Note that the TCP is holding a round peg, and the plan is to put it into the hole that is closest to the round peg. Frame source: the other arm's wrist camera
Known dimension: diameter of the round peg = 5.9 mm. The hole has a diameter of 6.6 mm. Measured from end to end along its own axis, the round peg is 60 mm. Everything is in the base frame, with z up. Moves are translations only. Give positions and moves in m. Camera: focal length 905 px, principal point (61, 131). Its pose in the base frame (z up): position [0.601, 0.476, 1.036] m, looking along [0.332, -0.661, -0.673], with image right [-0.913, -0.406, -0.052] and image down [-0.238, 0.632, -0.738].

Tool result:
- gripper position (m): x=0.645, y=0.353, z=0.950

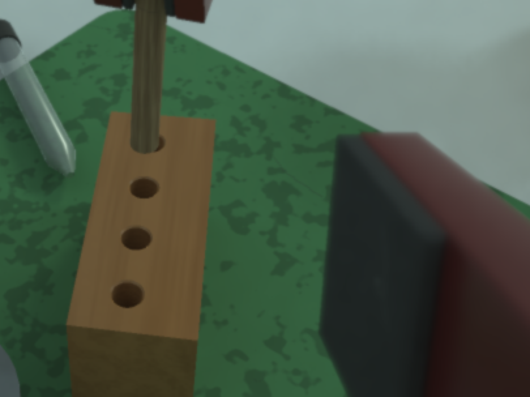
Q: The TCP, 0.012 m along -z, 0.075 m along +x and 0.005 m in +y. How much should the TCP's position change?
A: x=0.075, y=0.005, z=-0.012
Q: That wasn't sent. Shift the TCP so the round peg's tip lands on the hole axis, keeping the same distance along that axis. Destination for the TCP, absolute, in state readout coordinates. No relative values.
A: x=0.645, y=0.358, z=0.950
